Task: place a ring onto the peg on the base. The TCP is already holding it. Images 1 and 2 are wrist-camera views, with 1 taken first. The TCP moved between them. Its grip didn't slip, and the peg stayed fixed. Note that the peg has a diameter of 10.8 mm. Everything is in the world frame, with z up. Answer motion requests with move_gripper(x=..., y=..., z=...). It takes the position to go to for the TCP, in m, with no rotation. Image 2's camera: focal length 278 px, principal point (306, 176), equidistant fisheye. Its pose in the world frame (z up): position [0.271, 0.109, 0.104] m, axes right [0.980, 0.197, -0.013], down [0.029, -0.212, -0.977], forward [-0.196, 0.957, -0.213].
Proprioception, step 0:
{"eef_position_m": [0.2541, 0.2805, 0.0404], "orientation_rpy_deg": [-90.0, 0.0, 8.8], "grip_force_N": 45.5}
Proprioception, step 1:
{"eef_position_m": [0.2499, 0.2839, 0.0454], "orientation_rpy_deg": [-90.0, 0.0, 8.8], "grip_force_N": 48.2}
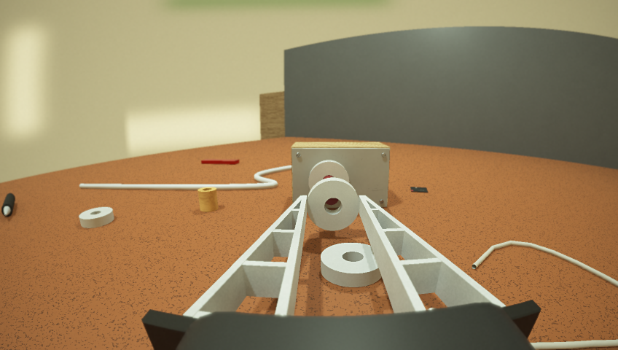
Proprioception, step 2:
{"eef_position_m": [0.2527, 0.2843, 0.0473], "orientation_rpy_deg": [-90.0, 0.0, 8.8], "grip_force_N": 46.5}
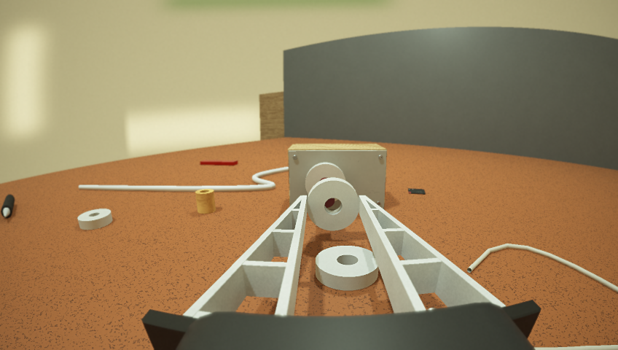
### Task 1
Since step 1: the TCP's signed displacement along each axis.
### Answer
[0.0028, 0.0004, 0.0019]
